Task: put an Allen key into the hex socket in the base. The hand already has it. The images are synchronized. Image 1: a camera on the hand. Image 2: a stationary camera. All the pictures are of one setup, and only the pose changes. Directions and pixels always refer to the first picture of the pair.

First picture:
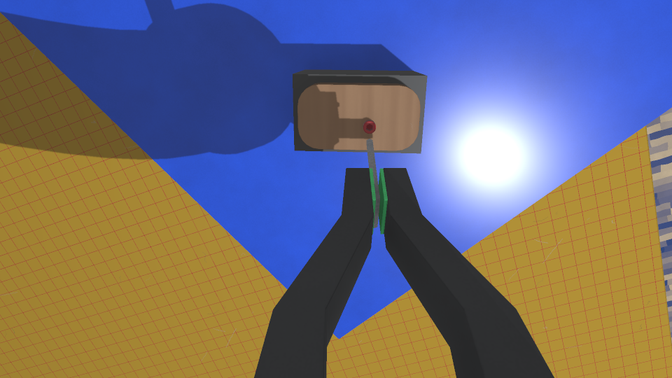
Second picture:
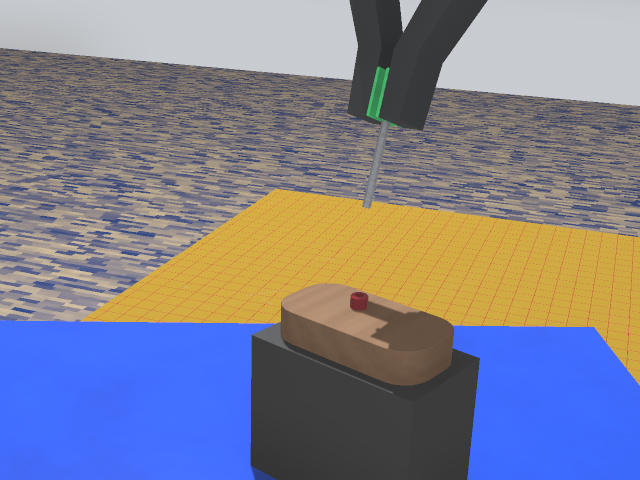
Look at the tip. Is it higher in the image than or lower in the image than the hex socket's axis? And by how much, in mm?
0.1 mm higher
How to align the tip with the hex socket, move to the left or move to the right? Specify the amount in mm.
1.0 mm right
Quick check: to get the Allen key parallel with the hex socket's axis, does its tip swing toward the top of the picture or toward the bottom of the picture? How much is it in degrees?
21° down
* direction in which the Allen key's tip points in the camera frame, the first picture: [0.00, -0.65, 0.76]

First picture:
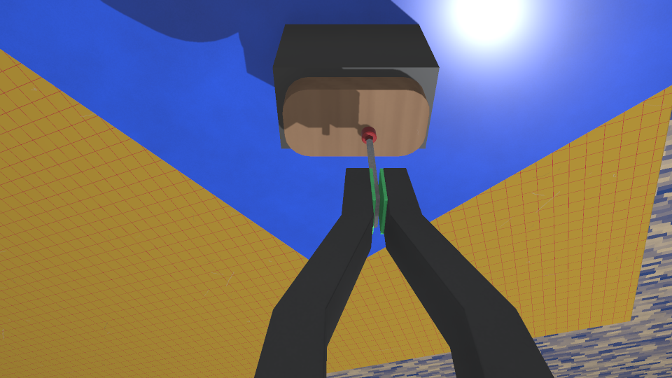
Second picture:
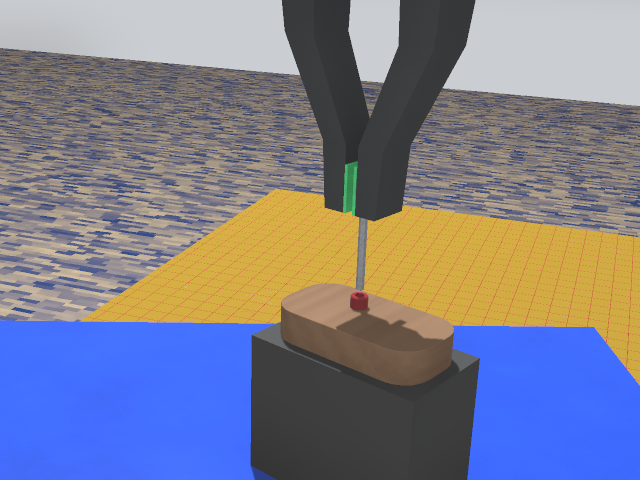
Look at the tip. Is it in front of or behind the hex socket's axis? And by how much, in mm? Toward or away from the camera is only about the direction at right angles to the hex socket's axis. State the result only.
0.0 mm
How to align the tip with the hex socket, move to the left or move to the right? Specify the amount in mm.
0.0 mm
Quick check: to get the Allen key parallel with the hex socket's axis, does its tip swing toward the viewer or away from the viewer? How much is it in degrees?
0°
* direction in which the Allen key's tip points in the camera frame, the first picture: [0.00, -0.65, 0.76]

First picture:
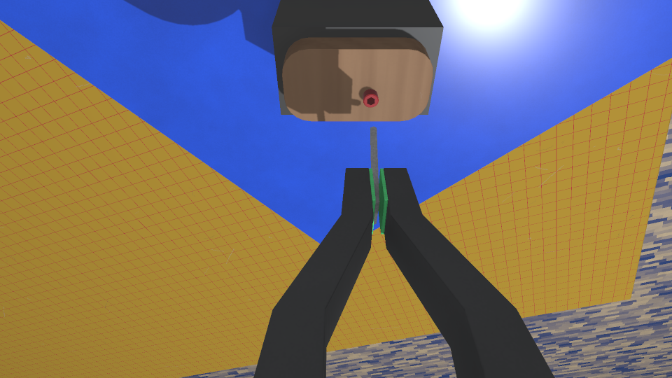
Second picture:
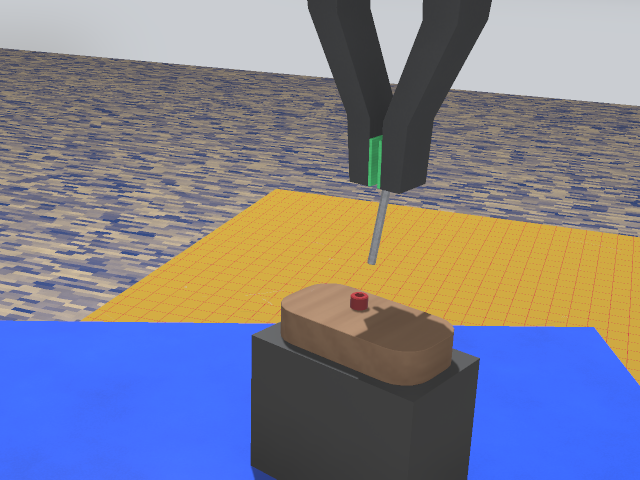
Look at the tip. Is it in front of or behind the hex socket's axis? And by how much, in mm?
7.9 mm behind
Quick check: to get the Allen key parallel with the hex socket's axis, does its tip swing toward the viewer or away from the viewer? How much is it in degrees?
11° away
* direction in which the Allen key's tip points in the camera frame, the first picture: [0.04, -0.80, 0.60]

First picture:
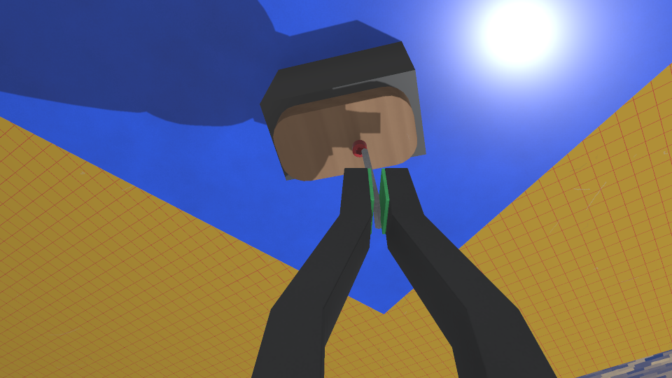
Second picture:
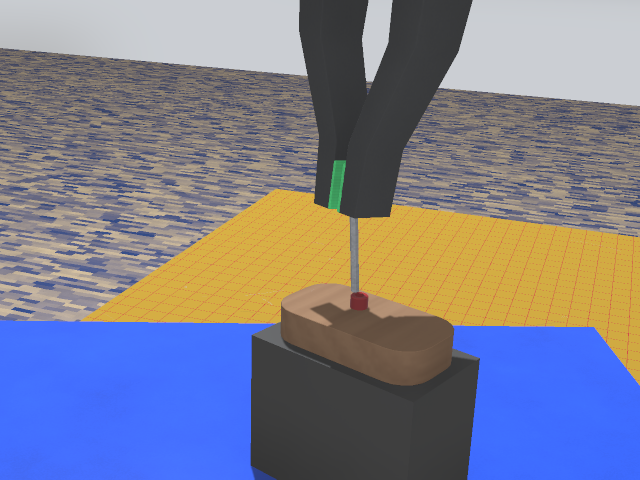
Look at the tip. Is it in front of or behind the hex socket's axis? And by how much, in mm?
0.3 mm in front
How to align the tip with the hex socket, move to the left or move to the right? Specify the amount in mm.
2.3 mm left
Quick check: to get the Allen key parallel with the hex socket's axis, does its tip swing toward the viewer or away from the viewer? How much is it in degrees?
1° toward
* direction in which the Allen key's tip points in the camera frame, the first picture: [-0.04, -0.52, 0.85]

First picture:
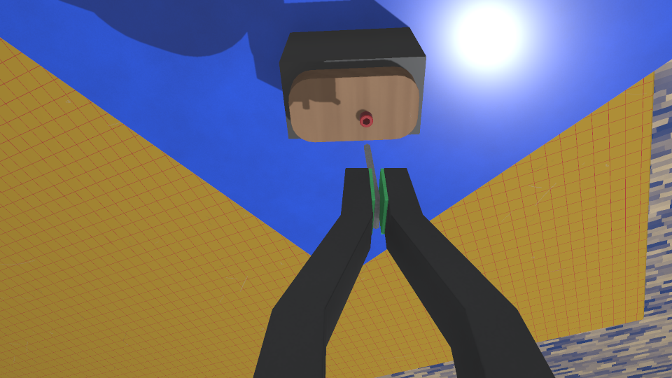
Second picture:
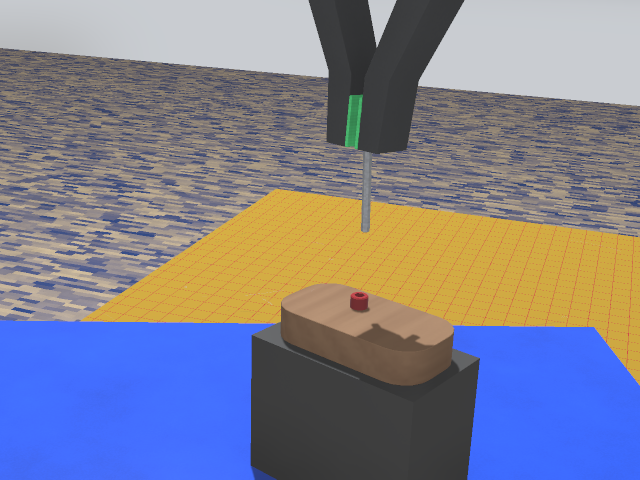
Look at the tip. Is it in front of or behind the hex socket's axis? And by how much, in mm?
0.4 mm in front
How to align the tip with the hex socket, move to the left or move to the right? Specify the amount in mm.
1.3 mm right
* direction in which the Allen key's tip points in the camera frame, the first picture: [-0.02, -0.58, 0.81]

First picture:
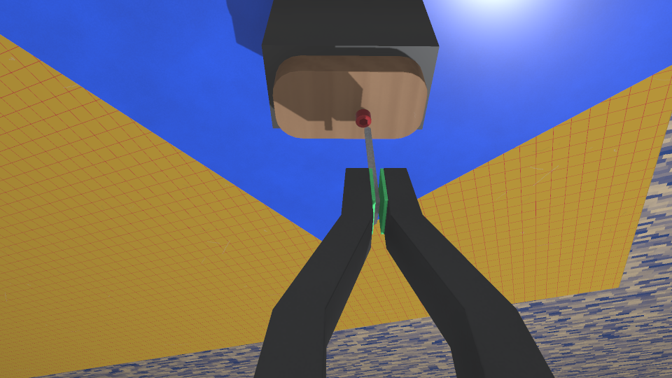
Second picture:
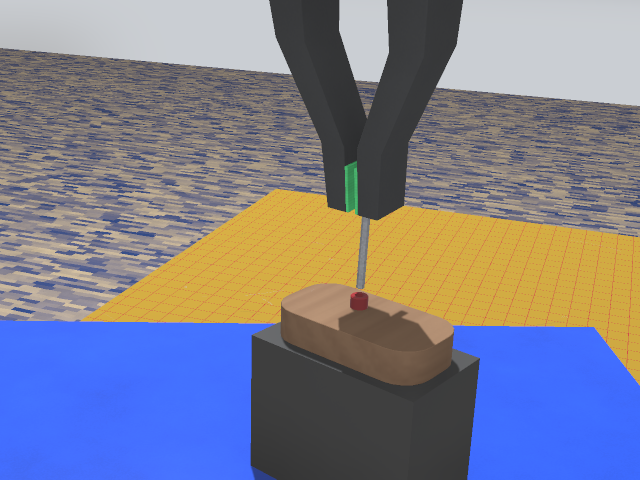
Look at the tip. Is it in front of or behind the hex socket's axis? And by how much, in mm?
2.9 mm behind
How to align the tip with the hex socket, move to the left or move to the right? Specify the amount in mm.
1.5 mm left
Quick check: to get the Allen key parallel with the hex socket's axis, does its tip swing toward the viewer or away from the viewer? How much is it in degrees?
6° away
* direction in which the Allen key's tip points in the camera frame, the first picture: [-0.04, -0.79, 0.61]
